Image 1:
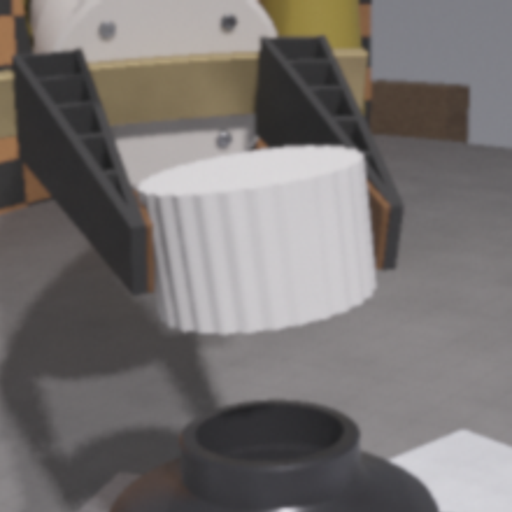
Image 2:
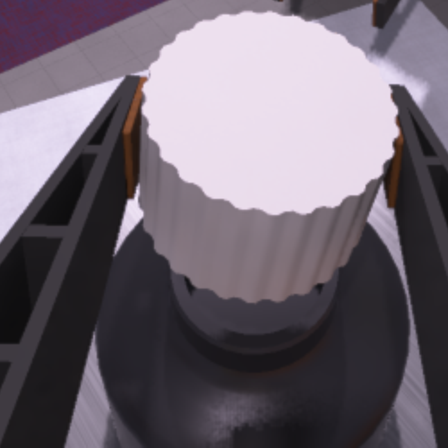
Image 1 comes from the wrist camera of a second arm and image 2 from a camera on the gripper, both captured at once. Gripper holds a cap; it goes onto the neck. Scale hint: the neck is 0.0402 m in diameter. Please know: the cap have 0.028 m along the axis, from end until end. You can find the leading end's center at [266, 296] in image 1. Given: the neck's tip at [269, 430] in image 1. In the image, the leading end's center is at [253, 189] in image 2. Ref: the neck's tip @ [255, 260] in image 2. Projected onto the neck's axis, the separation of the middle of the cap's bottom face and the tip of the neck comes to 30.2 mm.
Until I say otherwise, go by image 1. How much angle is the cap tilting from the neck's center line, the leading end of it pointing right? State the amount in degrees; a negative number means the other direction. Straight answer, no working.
+6.0
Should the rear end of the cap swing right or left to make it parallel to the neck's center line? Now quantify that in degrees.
Right, 6.0°
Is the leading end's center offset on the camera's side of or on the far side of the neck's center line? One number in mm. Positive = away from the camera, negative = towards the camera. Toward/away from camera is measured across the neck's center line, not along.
+1.8
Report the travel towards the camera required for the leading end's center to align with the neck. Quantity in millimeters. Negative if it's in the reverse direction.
+1.8
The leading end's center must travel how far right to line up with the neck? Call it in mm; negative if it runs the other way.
-0.3
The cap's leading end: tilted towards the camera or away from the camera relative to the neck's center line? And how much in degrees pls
Away, 1.5°
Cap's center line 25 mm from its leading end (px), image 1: [251, 182]
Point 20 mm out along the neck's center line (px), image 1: [266, 344]
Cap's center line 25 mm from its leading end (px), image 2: [270, 109]
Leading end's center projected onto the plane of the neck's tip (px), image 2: [251, 267]
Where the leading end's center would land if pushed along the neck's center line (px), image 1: [270, 427]
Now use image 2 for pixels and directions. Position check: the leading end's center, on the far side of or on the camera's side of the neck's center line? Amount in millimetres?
Camera's side, 1.7 mm
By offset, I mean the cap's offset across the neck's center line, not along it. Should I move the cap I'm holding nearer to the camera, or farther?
I should move it farther.
